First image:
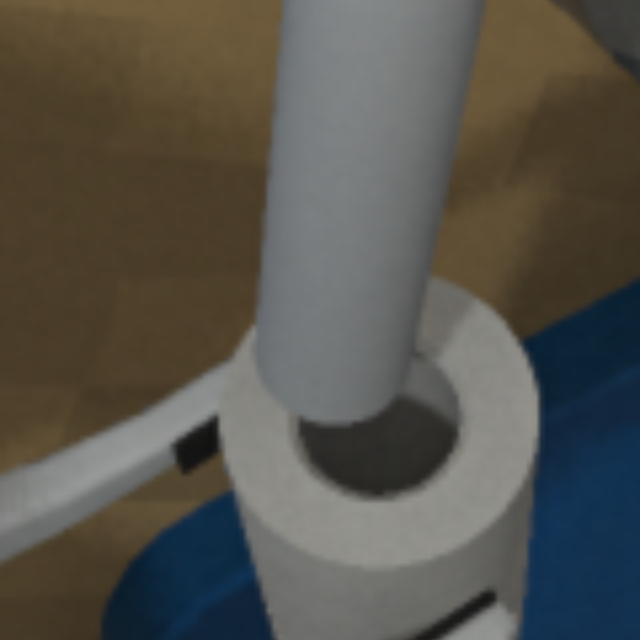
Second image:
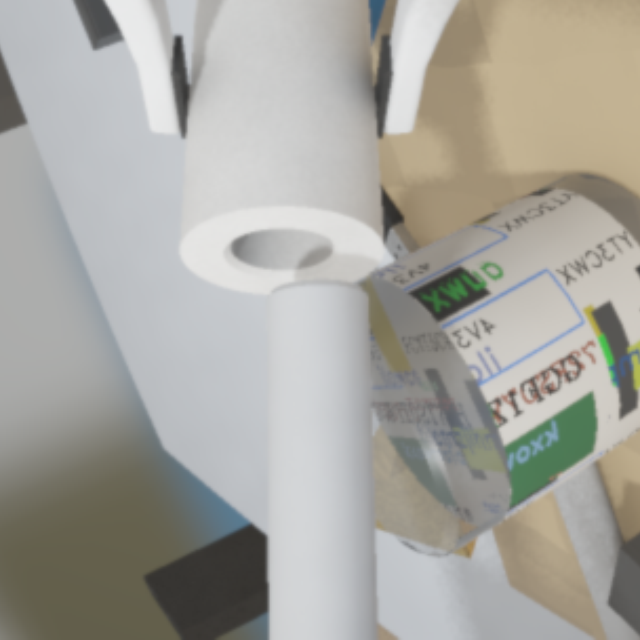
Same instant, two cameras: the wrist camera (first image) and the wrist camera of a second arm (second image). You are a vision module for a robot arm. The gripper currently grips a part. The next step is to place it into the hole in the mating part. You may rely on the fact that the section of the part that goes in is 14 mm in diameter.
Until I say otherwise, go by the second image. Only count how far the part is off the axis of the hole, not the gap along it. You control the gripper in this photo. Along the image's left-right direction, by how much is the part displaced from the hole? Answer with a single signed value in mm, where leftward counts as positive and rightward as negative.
-4.9 mm
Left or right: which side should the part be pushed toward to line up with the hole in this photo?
left
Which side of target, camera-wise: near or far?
Near.
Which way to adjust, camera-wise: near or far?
Far.
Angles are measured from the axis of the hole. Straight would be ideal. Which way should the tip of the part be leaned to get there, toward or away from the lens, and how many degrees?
Away from the lens, 8.1°
